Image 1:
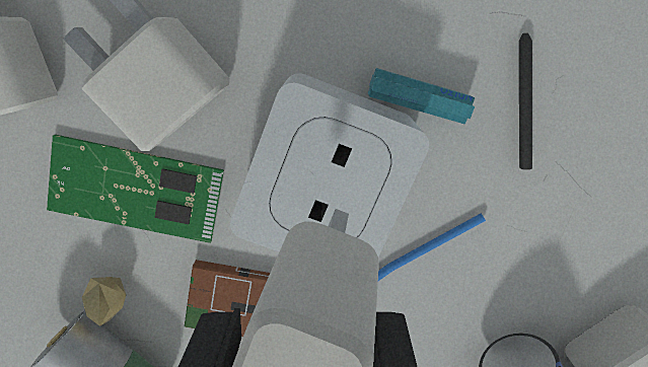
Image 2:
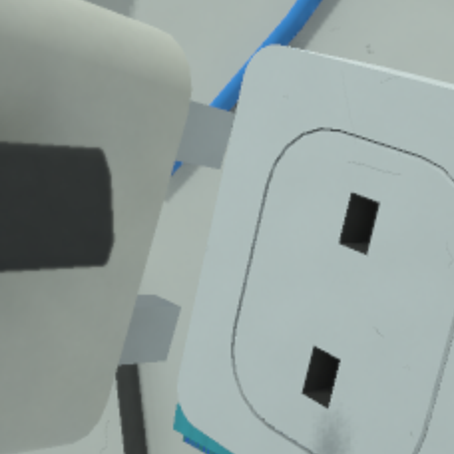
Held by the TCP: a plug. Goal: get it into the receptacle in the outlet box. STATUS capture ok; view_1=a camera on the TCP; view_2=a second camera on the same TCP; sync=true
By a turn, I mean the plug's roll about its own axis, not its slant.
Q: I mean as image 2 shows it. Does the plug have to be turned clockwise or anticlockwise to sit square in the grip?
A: anticlockwise
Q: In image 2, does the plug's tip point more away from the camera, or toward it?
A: away
